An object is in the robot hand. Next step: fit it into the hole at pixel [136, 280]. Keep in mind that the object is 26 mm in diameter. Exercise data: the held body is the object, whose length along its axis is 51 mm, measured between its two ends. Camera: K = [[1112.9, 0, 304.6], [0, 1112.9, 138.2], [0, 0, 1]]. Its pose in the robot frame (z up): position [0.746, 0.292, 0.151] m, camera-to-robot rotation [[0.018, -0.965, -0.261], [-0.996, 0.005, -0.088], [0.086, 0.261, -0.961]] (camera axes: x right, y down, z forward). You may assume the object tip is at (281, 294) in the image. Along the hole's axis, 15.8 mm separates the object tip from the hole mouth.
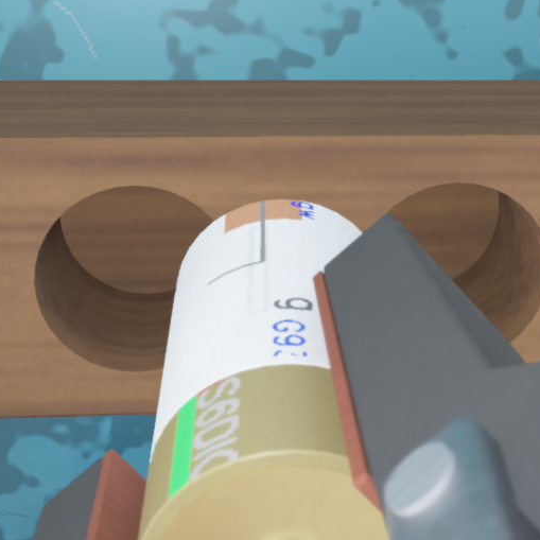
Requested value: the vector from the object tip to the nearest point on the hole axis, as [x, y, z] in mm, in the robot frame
[-4.4, 18.9, 0.0]
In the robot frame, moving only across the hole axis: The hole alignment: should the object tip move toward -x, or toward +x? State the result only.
-x
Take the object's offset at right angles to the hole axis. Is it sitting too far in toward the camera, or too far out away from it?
Too far in toward the camera
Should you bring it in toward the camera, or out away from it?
Out away from it
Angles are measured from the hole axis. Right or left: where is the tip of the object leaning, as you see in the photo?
right
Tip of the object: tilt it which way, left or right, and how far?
3° to the left
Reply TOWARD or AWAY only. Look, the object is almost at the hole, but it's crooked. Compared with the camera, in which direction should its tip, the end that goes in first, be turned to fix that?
AWAY
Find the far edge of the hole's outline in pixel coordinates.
(137, 371)
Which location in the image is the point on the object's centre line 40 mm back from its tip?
(288, 505)
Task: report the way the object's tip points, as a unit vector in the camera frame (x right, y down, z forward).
[-0.04, -0.35, 0.94]
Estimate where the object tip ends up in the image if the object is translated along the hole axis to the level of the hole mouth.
(273, 248)
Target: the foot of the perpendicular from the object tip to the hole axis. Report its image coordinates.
(128, 329)
